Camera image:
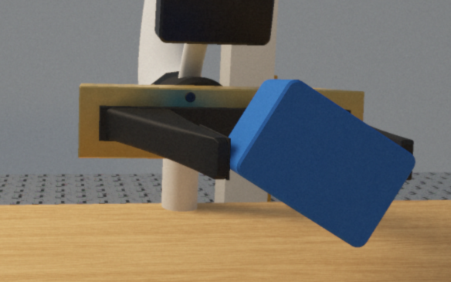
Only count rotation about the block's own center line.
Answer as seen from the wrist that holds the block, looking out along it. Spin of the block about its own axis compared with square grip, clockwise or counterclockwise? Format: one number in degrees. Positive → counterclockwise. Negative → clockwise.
31.2
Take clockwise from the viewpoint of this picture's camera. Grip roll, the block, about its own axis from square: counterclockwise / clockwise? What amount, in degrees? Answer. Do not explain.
clockwise, 31.2°
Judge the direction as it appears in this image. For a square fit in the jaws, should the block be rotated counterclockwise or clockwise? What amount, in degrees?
counterclockwise, 31.2°
